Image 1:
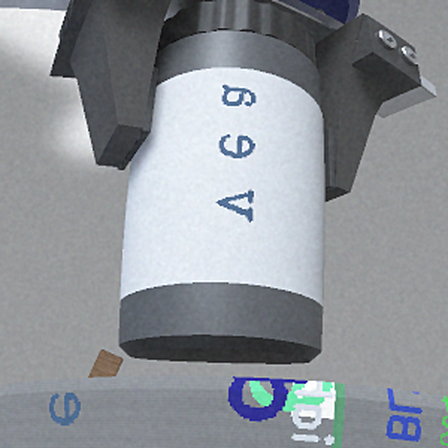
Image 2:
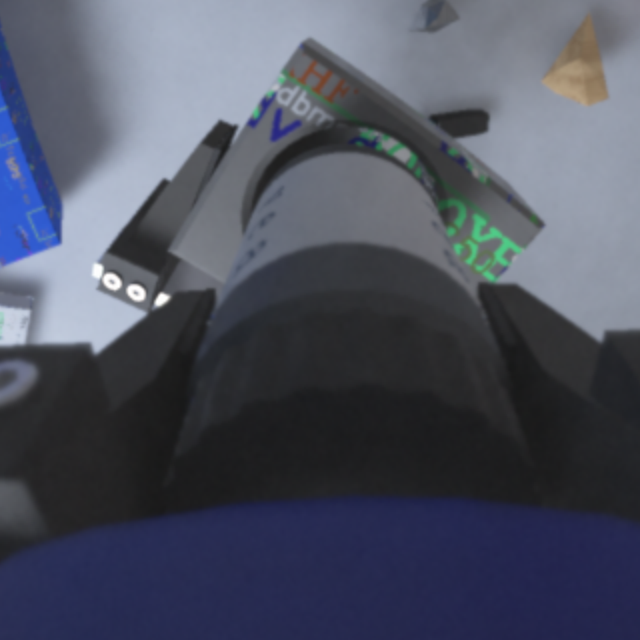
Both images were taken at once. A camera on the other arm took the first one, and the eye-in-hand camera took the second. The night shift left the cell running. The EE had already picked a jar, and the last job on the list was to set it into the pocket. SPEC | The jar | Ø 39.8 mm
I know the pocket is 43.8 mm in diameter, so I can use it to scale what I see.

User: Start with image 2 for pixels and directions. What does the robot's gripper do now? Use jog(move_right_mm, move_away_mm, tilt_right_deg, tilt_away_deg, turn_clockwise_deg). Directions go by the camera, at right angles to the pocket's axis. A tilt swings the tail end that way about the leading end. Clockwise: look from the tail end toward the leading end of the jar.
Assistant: jog(0.0, 0.0, 0, 0, 0)
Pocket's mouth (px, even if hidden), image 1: (218, 380)
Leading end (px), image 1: (219, 357)
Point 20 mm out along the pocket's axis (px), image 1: (222, 284)
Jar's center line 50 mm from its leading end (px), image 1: (228, 143)
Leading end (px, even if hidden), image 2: (345, 229)
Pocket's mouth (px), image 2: (345, 222)
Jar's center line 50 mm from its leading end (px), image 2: (348, 355)
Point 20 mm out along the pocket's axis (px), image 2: (346, 257)
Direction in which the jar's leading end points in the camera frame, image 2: [-0.01, -0.54, 0.84]
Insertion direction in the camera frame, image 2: [-0.01, -0.54, 0.84]
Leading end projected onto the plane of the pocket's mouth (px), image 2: (345, 222)
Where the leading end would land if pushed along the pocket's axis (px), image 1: (218, 380)
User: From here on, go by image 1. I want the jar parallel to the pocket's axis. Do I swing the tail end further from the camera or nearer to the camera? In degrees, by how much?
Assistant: 0.0°
